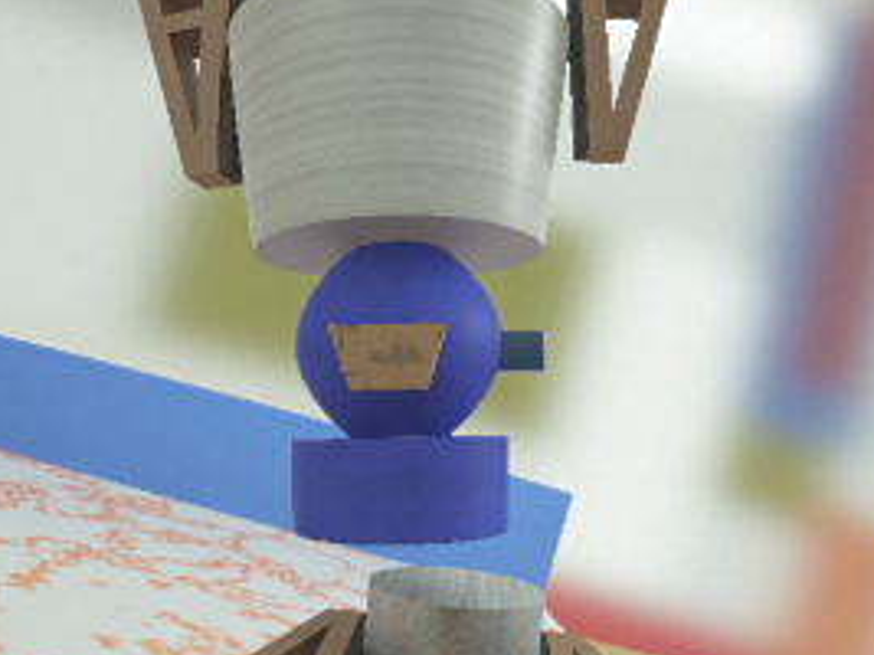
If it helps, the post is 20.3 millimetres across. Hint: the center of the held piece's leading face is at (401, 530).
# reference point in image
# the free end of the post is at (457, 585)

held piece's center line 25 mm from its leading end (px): (398, 311)
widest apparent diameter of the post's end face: 177 px
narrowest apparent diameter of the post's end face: 39 px
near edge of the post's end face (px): (459, 607)
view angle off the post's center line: 77°
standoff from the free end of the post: 5.5 mm
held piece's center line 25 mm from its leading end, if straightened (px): (422, 311)
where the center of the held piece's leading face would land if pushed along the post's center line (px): (396, 577)
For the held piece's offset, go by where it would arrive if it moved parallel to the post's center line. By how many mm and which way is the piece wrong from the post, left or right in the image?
7.1 mm left
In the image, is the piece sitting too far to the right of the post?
No
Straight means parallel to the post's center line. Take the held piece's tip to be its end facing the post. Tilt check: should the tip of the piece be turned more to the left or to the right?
left
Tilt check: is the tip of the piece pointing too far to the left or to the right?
right
